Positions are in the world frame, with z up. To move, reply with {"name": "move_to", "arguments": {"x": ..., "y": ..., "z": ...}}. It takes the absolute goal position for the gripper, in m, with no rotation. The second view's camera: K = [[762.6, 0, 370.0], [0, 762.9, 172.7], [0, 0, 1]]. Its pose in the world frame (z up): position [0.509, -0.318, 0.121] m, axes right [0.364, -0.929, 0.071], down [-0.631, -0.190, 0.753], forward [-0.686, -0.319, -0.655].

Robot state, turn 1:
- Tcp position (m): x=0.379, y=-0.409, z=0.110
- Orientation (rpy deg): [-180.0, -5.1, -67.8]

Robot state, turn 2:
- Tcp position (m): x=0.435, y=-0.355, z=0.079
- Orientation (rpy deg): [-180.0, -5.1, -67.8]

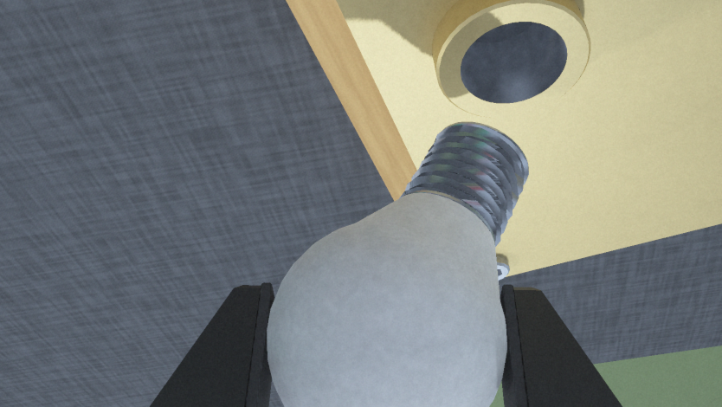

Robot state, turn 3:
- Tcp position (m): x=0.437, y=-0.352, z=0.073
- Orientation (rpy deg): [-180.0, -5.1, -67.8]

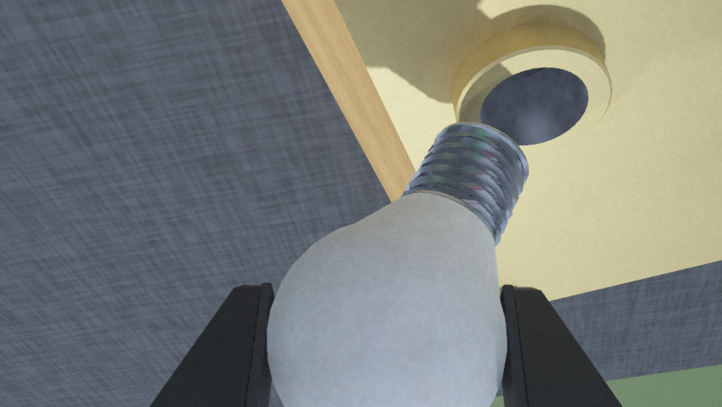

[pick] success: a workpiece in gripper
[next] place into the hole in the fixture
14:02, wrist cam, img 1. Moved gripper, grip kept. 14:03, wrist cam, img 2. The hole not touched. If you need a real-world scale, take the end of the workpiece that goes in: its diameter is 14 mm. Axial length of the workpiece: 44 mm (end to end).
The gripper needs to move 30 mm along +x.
{"name": "move_to", "arguments": {"x": 0.467, "y": -0.352, "z": 0.073}}
